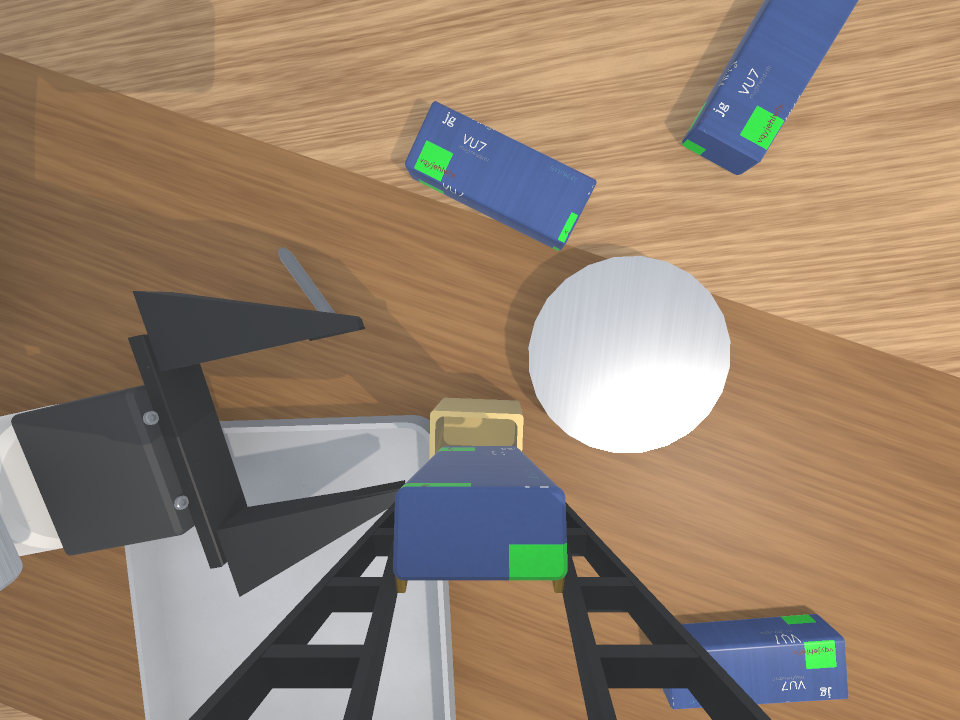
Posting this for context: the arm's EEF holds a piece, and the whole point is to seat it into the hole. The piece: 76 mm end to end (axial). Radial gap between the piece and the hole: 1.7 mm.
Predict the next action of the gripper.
Tilt the piece's tail end 13° away from the viewer, pivoting on its tip. Turn it 2° clockwise, as seen from its tail end. Move the piece 3.5 mm to the left and 5.9 mm toward the viewer. Then push it straight in.

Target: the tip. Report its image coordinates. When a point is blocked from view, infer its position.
[479, 466]

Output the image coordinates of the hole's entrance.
[475, 440]

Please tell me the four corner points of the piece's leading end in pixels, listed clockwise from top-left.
[442, 448], [516, 448], [517, 485], [442, 485]

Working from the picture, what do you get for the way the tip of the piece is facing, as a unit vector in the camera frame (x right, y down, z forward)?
[0.00, 0.14, 0.99]

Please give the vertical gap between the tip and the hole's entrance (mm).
11.5 mm

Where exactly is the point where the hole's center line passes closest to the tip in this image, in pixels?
[473, 449]
